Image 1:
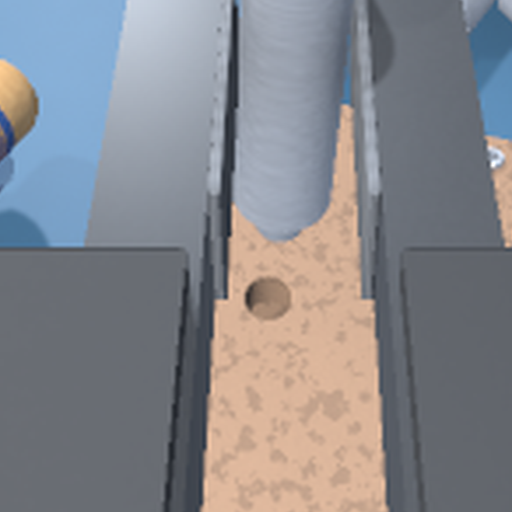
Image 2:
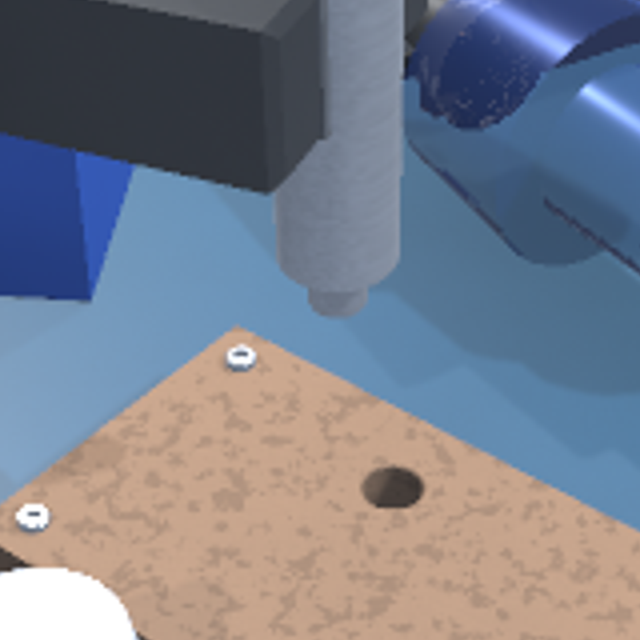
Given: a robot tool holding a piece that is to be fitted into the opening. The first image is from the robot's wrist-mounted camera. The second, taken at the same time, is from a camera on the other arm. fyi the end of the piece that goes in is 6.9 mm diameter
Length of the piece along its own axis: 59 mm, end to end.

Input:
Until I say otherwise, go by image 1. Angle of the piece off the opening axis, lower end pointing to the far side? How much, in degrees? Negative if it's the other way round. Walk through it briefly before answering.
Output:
If it were straight, the piece would be seen about 36° from end-on
It's seen about 38° from end-on
Its top leans 38 - 36 = 2° to the far side, so its lower end points to the near side
Answer: -2
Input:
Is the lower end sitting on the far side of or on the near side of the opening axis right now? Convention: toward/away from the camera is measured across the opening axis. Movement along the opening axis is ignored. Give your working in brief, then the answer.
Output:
Image 1: lower end at [279, 222], opening at [268, 297]
Image 2: lower end at [337, 299], opening at [392, 487]
Let g be the gap along the axis, d the offset away from image 1's camera, and s the offset to the right in image 1
s ≈ 1.3 mm
In image 1 it looks 9.9 mm out along the axis: 0.54 g + 0.84 d - 0.01 s = 9.9
In image 2 it looks 21.5 mm out along the axis: 0.73 g - 0.28 d - 0.63 s = 21.5
Solving: g = 28.2 mm, d = -6.3 mm
Answer: Near side
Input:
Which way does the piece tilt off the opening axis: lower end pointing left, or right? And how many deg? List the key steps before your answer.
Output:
Lower end at [279, 222]
30 mm back along its center line: [291, 72]
If it were straight, that would be at [284, 76]
The difference has a component of 7.0 px right
At about 7.8 px/mm, that's 7.0 / 7.8 = 0.9 mm
Its top leans asin(0.9 / 30) = 2° that way, so its lower end points left
Answer: Left, 2°
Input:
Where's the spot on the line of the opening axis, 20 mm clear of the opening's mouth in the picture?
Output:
[270, 220]
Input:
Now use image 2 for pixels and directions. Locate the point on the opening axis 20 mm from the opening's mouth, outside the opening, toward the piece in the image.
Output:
[393, 362]
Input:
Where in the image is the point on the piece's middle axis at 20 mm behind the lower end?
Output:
[337, 160]
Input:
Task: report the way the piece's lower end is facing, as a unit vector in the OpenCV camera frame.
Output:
[0.06, 0.72, 0.69]
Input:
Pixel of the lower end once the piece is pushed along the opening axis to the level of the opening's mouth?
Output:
[340, 479]
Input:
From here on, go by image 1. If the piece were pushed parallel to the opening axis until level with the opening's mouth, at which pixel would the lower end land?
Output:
[276, 334]
